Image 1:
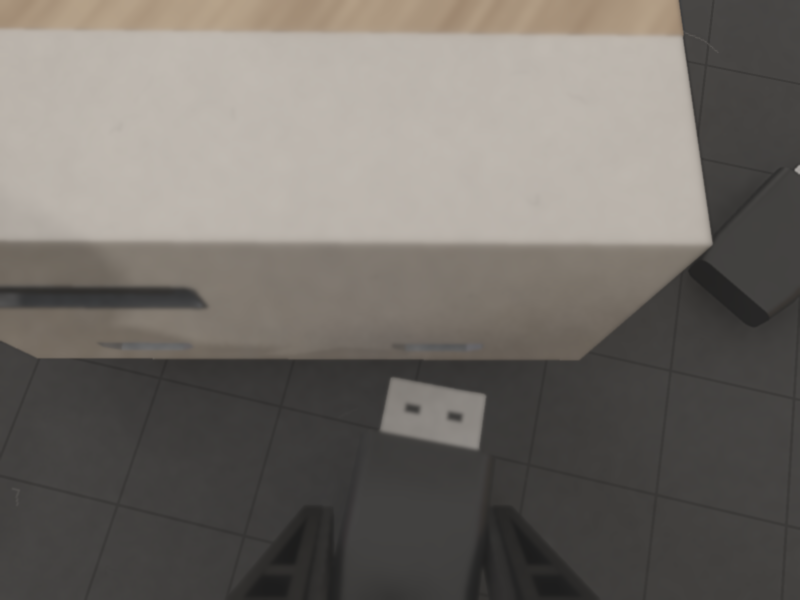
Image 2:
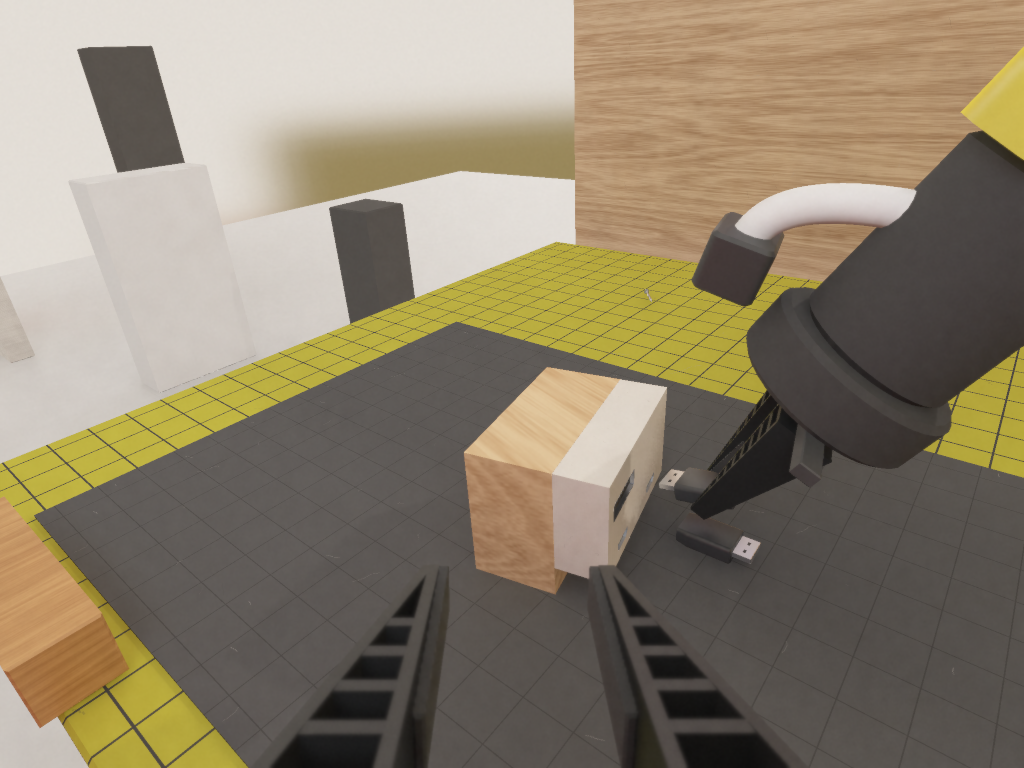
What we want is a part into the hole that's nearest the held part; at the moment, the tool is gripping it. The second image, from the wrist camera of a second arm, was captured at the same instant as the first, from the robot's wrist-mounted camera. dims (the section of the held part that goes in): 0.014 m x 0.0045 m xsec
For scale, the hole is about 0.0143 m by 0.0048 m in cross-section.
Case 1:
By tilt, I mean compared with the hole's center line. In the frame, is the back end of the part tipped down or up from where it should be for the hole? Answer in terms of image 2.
up

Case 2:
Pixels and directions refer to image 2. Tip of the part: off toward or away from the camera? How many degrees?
Away, 15°

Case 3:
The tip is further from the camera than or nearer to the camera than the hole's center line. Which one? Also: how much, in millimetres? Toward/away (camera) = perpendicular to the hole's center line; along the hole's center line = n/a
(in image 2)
nearer, 3 mm

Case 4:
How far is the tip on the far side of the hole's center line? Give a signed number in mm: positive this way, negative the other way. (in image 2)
-3

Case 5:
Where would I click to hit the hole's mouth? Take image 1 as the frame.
(437, 347)

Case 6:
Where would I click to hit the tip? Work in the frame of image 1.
(437, 390)

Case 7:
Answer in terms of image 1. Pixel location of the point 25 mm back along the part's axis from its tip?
(407, 564)

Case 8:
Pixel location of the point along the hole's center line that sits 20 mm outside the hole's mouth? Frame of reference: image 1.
(439, 477)

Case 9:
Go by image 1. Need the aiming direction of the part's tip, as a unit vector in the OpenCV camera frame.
[0.18, -0.87, 0.46]

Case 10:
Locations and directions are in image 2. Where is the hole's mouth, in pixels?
(649, 483)

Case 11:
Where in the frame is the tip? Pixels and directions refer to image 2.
(665, 479)

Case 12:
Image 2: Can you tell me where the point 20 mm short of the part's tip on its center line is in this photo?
(703, 487)

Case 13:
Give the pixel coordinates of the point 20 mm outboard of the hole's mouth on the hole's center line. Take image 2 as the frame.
(689, 492)

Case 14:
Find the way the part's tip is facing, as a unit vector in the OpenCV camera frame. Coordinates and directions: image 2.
[-0.77, -0.09, 0.63]

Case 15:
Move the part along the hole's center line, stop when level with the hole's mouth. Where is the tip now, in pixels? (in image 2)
(650, 476)

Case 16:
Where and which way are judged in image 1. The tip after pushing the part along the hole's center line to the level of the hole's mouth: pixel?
(436, 340)
